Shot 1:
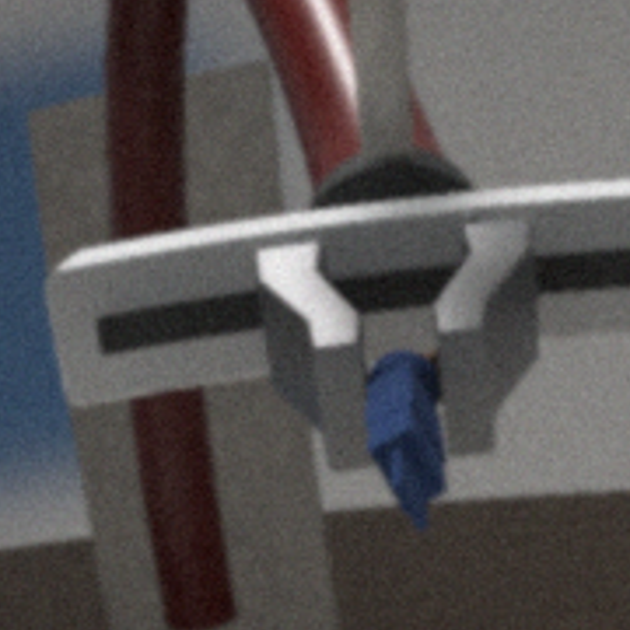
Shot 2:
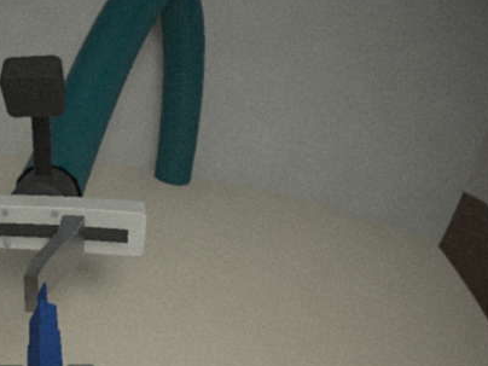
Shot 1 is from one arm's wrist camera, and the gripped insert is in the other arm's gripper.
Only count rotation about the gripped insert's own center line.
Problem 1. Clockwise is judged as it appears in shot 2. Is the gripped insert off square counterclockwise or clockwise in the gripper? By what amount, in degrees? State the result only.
clockwise, 22°

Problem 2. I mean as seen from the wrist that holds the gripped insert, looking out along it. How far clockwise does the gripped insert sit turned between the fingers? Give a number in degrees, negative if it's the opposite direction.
22

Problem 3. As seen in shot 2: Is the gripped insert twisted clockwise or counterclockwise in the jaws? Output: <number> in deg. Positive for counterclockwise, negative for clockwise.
-22

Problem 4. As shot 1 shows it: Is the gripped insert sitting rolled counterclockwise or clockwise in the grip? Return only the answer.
counterclockwise

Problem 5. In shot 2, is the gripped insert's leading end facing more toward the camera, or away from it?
away

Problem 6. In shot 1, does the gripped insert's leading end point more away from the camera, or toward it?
toward
